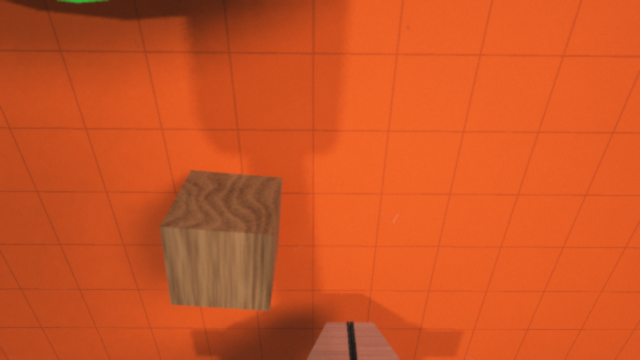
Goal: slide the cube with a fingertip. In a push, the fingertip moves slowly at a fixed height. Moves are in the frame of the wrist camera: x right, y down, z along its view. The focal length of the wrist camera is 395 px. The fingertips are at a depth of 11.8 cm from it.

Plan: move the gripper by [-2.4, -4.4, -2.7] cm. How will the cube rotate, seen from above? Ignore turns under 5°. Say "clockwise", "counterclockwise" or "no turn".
counterclockwise

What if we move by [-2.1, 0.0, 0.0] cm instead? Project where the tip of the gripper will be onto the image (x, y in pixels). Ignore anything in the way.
[277, 338]

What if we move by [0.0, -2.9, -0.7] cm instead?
[350, 243]

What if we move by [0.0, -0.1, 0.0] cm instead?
[348, 335]
